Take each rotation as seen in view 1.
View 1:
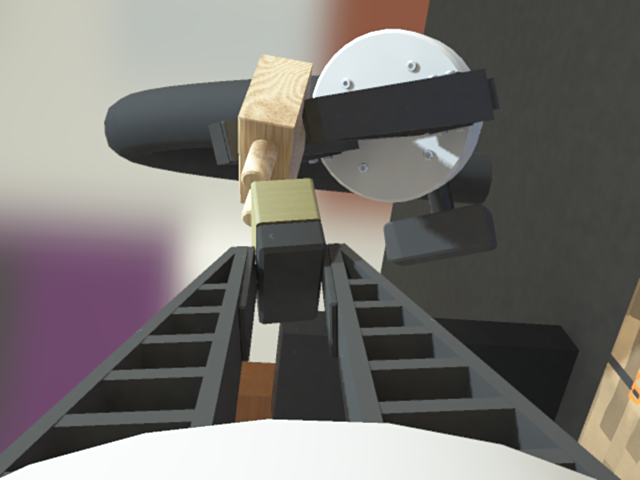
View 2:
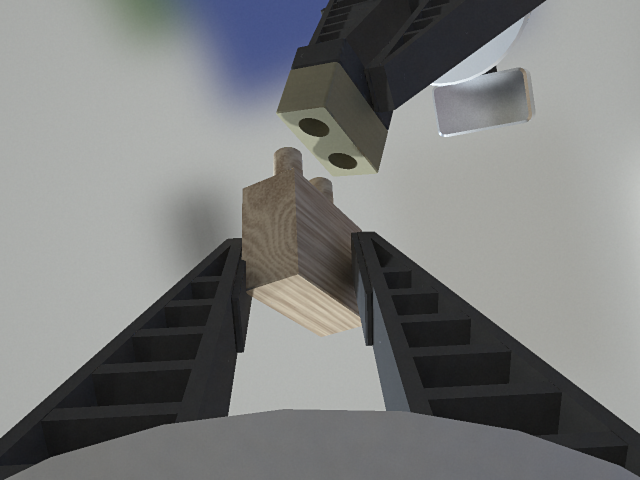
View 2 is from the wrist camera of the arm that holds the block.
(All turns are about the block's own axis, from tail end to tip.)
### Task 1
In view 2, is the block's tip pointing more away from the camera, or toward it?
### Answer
away
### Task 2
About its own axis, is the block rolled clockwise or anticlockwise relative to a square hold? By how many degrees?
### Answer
30° clockwise
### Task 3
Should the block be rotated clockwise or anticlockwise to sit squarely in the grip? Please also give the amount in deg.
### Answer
30° anticlockwise
